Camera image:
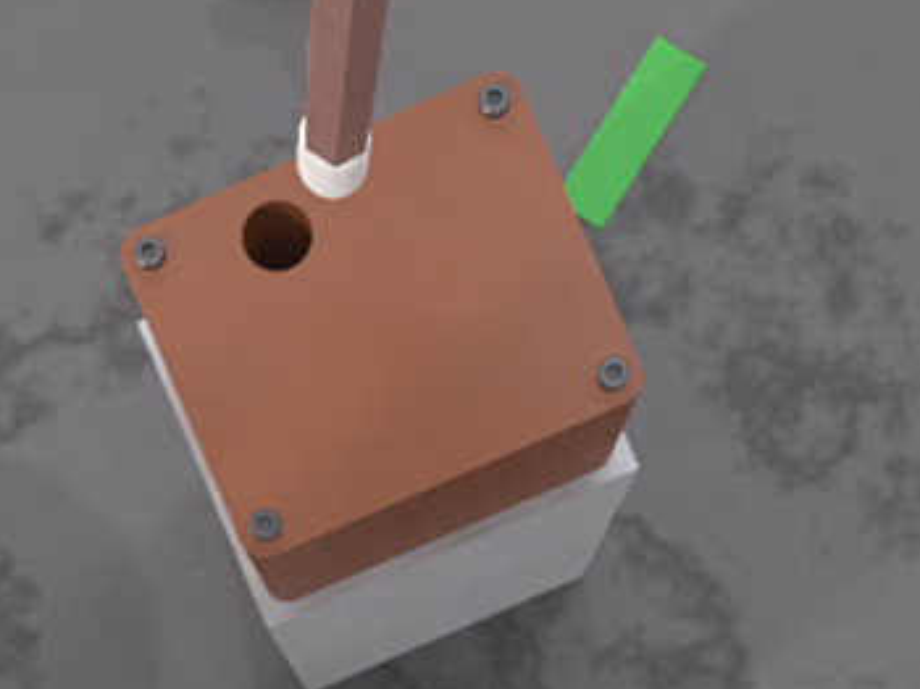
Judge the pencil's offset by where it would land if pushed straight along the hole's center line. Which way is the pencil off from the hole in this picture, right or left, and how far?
Right, 11 mm
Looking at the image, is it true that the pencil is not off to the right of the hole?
No
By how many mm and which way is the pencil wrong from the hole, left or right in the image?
11 mm right
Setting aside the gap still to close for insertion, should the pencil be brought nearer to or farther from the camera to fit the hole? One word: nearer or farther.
farther
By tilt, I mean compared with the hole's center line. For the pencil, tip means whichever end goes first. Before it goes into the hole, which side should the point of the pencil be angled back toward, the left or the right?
It should be angled back toward the right.
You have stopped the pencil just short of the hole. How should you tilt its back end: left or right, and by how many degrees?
Left, 6°
